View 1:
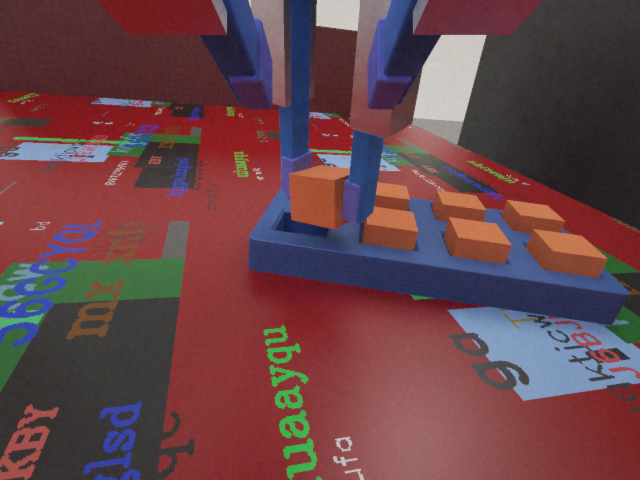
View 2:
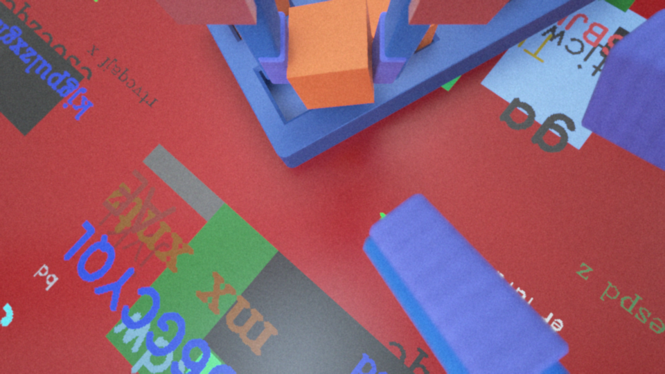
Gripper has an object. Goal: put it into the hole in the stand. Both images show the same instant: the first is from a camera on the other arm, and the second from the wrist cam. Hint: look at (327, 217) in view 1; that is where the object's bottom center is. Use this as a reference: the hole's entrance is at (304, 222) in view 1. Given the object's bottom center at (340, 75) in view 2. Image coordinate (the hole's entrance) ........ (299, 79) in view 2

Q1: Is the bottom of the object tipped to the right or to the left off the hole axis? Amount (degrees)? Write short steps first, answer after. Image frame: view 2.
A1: Bottom at (340, 75)
20 mm back along its center line: (330, 48)
If it were straight, that would be at (338, 48)
The difference has a component of 7.7 px to the left
At about 2.46 px/mm, that's 7.7 / 2.46 = 3.1 mm
Its rear end leans asin(3.1 / 20) = 9° that way, so its bottom points to the right
Answer: 9° right
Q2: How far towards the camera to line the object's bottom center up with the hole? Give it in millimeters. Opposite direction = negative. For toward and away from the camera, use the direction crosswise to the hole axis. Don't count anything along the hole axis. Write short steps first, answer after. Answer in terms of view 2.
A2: View 2: bottom at (340, 75), hole at (299, 79)
View 1: bottom at (327, 217), hole at (304, 222)
Let g be the gap along the axis, d the offset away from view 2's camera, and s the offset to the right in view 2
s ≈ 20.1 mm
In view 2 it looks -3.6 mm out along the axis: 0.53 g + 0.85 d - 0.1 s = -3.6
In view 1 it looks 4.0 mm out along the axis: 0.91 g + 0.37 d - 0.18 s = 4.0
Solving: g = 12.2 mm, d = -9.5 mm
Answer: -9.5
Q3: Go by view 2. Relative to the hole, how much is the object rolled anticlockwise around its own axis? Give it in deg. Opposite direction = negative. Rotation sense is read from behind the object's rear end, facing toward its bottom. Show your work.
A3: Across its bottom, its midline runs from (308, 79) to (373, 71)
Matched to the hole, that would run from (312, 93) to (368, 57)
So it's rolled about 29° clockwise
Answer: -29
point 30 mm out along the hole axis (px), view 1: (308, 178)
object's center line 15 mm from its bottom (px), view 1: (327, 193)
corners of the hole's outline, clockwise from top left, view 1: (284, 209), (331, 215), (326, 236), (274, 228)
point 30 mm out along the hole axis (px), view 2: (287, 41)
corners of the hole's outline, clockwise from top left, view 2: (257, 69), (312, 40), (342, 89), (286, 120)
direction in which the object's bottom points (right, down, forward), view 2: [0.22, 0.19, 0.96]
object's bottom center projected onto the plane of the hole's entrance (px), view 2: (340, 88)
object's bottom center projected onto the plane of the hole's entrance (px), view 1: (325, 235)
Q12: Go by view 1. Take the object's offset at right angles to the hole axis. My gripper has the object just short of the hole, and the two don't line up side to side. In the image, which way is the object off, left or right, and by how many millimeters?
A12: Right, 14.4 mm
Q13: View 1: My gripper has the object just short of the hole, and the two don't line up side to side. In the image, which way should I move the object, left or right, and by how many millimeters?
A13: Left, 14.4 mm
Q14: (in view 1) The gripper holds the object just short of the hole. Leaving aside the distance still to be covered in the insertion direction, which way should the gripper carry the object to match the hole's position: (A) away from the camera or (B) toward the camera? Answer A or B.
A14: A
